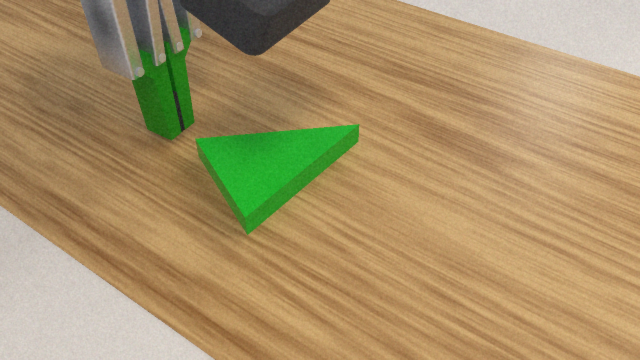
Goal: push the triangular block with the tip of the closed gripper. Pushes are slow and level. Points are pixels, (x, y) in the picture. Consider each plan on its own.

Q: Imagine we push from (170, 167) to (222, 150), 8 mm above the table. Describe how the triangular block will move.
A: It slides, and turns clockwise by about 25° (seen from above).

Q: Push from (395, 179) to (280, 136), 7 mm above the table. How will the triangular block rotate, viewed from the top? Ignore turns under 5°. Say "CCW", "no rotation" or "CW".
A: CCW

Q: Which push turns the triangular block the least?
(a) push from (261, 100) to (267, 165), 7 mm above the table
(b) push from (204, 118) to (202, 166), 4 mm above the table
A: (a)
